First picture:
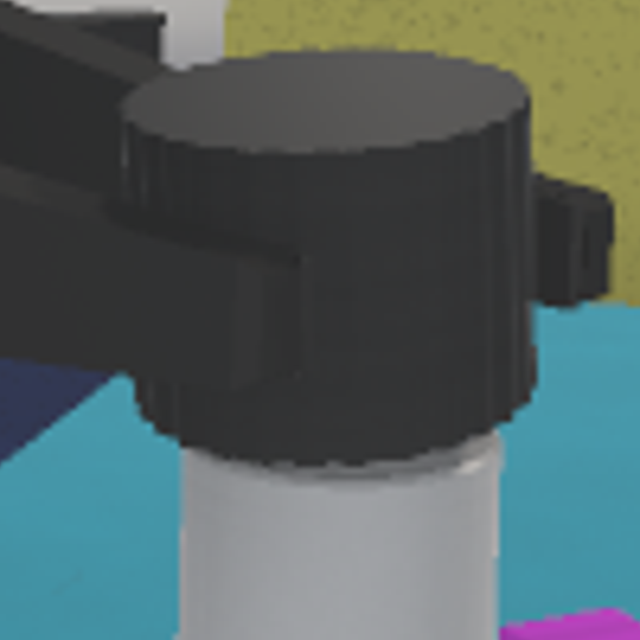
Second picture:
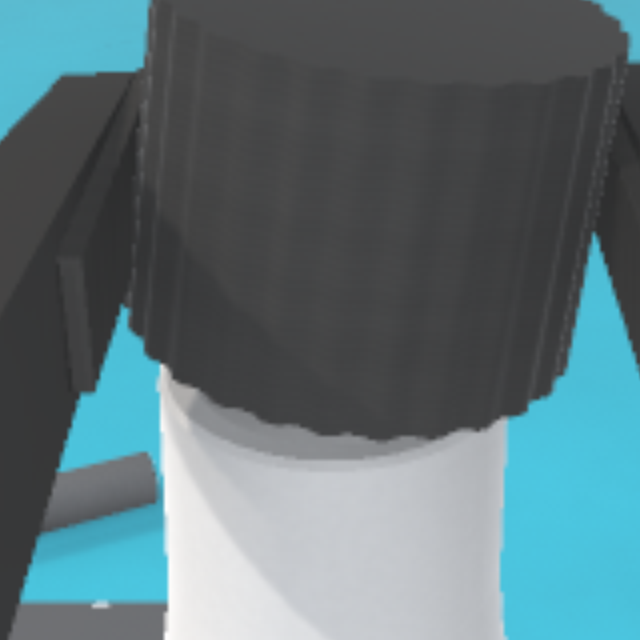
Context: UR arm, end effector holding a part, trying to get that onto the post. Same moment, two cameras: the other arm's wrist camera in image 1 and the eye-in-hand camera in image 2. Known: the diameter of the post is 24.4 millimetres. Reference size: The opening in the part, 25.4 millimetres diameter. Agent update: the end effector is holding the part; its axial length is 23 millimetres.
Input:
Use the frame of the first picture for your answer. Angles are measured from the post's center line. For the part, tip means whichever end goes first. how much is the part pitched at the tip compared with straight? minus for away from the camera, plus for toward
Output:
-6°

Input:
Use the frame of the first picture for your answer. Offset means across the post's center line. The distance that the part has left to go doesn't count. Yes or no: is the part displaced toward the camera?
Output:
Yes

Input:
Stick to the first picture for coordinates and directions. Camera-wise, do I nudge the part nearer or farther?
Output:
farther

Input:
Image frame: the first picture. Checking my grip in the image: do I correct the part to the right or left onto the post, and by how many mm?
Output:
Right, 1 mm

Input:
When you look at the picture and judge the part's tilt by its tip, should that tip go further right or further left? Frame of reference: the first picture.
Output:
The tip should go further left.

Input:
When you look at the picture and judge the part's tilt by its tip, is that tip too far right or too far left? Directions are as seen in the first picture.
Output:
The tip is too far right.
